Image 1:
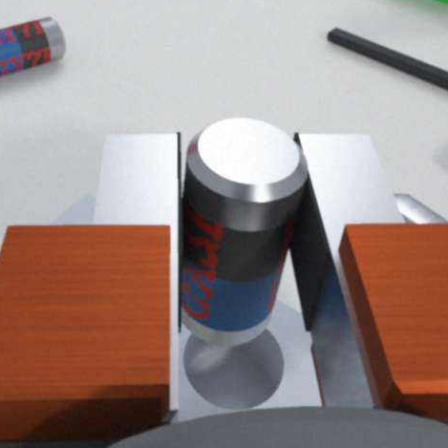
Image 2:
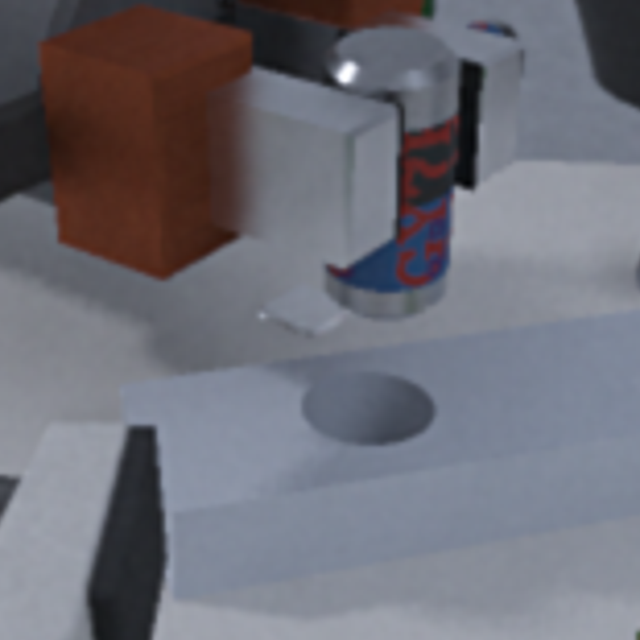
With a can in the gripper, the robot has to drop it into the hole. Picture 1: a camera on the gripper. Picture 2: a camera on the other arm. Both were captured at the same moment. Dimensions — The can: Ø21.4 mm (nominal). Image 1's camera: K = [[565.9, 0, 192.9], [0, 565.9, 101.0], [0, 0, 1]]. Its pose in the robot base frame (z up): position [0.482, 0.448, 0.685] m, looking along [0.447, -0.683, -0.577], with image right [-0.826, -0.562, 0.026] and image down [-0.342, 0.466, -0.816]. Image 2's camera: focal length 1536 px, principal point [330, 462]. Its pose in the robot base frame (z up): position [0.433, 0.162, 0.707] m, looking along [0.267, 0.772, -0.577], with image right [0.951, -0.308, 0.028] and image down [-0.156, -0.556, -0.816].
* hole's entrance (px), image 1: [233, 358]
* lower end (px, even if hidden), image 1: [222, 305]
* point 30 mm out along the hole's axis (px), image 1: [243, 279]
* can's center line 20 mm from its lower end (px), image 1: [232, 243]
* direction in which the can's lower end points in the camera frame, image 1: [-0.07, 0.82, 0.57]
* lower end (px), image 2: [385, 293]
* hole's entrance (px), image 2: [368, 407]
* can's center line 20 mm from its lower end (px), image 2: [388, 189]
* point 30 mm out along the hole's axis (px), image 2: [375, 258]
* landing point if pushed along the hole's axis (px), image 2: [379, 397]
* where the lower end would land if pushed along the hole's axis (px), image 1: [217, 359]
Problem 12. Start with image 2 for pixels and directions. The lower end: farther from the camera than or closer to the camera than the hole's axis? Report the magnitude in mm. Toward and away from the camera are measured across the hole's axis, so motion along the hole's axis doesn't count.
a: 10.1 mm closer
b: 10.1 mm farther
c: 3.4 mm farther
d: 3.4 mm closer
c
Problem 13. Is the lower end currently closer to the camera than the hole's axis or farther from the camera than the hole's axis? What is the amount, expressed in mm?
3.4 mm farther
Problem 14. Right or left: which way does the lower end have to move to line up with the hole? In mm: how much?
2.0 mm left
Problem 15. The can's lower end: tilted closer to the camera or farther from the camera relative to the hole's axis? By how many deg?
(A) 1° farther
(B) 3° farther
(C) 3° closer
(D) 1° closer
B
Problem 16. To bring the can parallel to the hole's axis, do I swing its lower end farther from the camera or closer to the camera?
closer
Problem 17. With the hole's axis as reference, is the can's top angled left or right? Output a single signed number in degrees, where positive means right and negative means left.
-1
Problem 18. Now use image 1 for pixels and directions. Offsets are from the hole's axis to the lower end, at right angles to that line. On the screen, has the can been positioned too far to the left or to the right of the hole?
It has been positioned too far to the left.
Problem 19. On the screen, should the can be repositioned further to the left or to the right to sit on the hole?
It should be repositioned further to the right.
